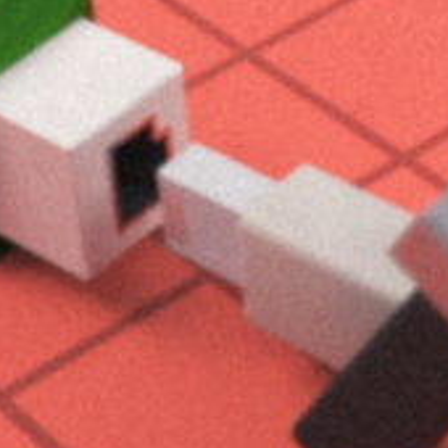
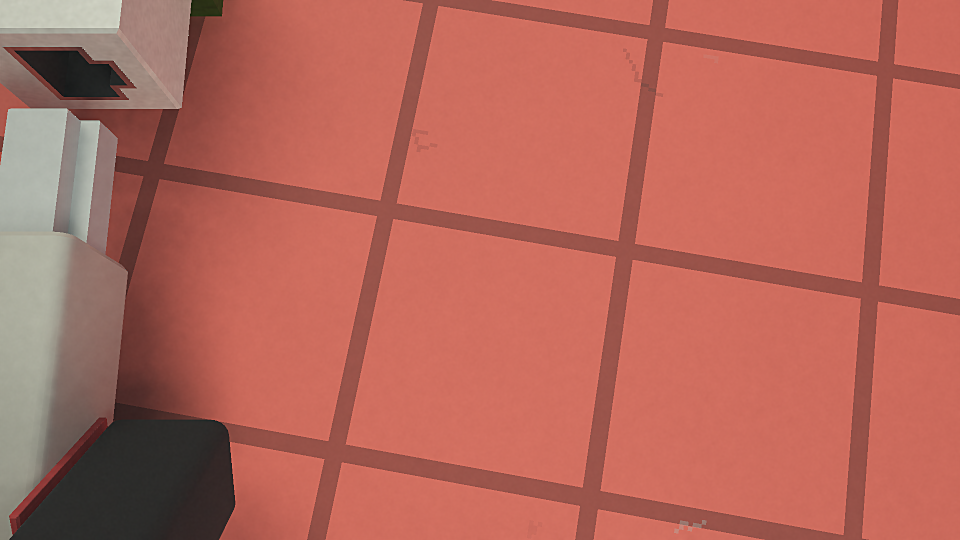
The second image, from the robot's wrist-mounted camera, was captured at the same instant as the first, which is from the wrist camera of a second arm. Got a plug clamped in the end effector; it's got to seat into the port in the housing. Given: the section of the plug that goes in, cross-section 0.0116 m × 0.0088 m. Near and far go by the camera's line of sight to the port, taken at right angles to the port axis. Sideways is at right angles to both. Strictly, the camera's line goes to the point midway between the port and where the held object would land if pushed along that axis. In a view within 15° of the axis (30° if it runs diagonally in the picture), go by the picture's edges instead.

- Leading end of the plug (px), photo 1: [179, 194]
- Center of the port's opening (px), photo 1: [136, 174]
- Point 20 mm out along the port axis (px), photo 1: [262, 238]
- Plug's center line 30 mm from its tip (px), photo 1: [378, 294]
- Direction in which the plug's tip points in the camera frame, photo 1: [-0.74, -0.36, 0.56]
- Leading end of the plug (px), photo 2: [62, 128]
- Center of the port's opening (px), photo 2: [70, 74]
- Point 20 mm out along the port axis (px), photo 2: [49, 235]
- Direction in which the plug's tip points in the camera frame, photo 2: [0.00, -0.97, 0.24]
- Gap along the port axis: 7.0 mm
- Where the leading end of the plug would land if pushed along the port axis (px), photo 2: [69, 73]
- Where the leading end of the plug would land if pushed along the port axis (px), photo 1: [136, 172]

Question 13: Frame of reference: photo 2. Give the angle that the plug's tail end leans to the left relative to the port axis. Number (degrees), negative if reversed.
0

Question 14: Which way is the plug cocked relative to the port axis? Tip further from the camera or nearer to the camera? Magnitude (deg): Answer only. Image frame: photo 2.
0 degrees

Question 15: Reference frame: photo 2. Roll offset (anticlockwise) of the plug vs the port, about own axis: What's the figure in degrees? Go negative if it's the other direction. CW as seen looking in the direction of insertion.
0
